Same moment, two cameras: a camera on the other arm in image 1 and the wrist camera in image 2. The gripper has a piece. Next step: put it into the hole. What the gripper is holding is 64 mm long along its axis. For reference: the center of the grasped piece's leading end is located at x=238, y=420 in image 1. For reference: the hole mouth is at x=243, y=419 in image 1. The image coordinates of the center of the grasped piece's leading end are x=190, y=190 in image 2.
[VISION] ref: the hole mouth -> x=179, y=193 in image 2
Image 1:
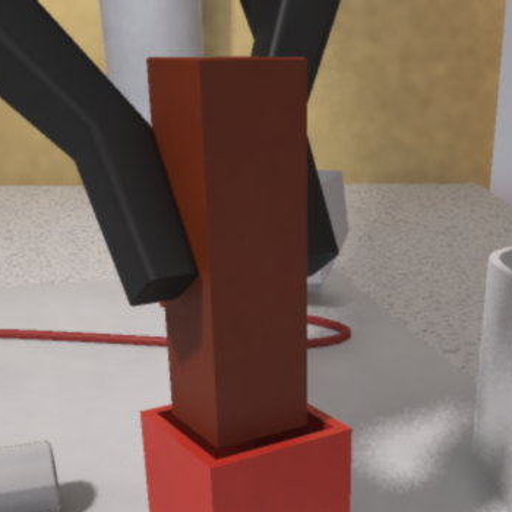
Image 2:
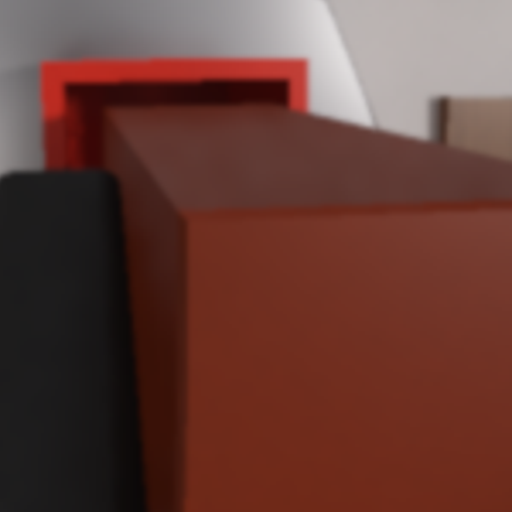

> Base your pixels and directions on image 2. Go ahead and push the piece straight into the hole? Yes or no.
Yes. It's lined up and straight, so guide it straight in.

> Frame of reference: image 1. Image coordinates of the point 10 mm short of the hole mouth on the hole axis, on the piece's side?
x=241, y=371

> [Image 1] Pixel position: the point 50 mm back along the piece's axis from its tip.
x=228, y=147

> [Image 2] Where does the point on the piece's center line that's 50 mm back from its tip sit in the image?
x=320, y=334

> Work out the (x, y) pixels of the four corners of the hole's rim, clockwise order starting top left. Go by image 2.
x=62, y=82, x=289, y=78, x=286, y=297, x=69, y=306

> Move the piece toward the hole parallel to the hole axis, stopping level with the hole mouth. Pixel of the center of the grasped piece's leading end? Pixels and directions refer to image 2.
x=190, y=190

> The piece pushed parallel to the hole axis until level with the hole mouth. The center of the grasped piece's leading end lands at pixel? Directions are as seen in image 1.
x=238, y=421
